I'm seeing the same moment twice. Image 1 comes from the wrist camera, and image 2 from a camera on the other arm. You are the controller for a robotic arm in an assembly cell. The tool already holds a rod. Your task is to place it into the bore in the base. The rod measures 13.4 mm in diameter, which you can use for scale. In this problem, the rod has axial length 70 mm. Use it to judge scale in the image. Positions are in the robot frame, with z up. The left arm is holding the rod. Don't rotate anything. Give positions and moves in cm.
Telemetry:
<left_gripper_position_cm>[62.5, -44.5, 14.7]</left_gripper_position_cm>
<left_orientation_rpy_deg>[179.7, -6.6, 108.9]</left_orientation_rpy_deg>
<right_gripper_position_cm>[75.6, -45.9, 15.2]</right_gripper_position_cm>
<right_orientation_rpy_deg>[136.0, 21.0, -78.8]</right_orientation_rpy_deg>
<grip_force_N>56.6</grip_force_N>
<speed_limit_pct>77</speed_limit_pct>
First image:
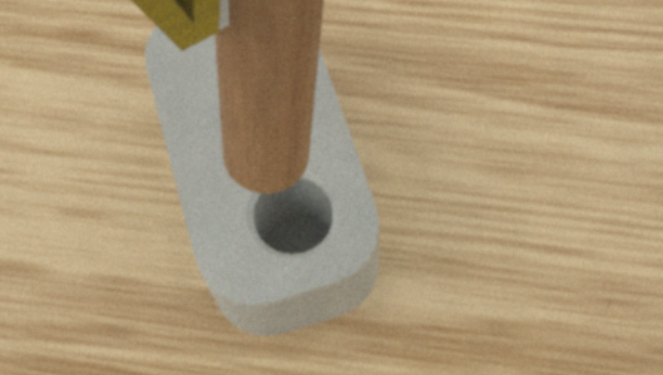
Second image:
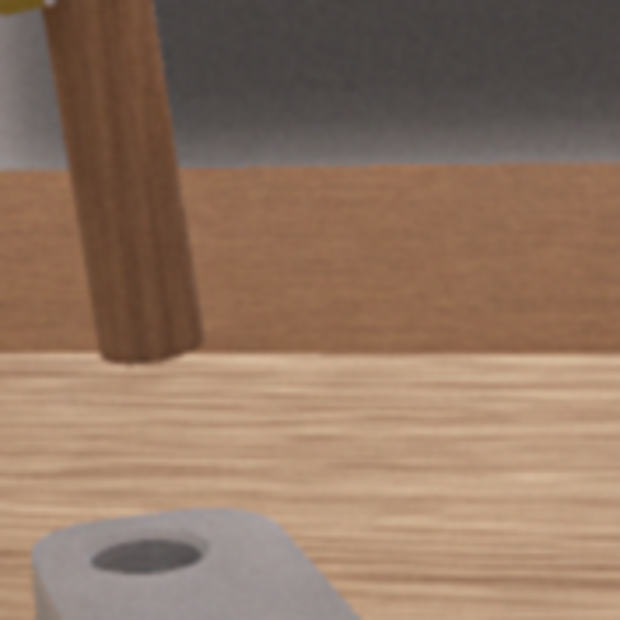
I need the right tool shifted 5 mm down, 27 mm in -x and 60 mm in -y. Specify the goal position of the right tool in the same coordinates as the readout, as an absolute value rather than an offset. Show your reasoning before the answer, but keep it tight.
Now at [75.6, -45.9, 15.2]
Move by [-2.7, -6.0, -0.5]
x: 75.6 - 2.7 = 72.9
y: -45.9 - 6.0 = -51.9
z: 15.2 - 0.5 = 14.7
Answer: [72.9, -51.9, 14.7]
